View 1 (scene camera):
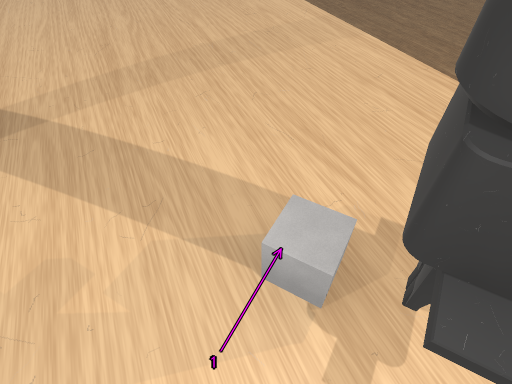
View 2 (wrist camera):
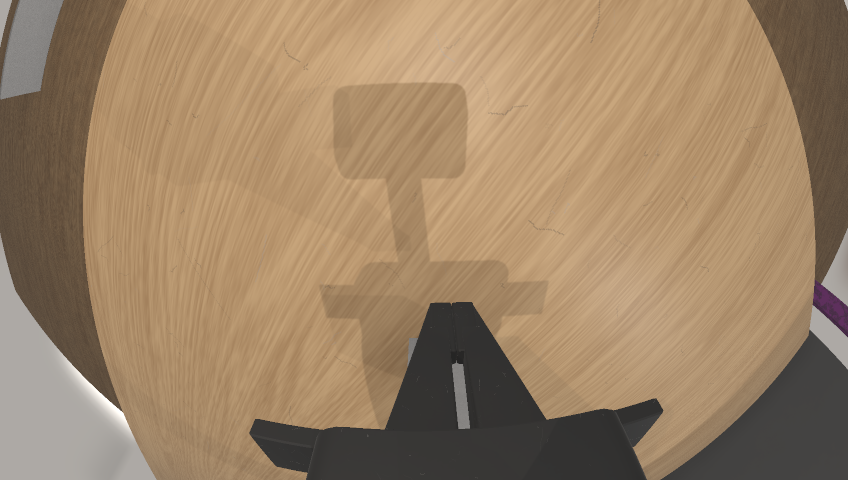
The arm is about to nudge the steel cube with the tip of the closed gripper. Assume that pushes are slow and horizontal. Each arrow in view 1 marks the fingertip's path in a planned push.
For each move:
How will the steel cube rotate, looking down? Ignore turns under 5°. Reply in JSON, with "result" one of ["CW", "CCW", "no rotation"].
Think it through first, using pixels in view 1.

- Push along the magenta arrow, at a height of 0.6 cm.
Center of mass: (306, 250)
Path: (220, 350) to (281, 249)
Looking along the push, its line passes 1.7 cm left of the center of mass.
Pushing on the left turns it clockwise.
Answer: {"result": "CW"}
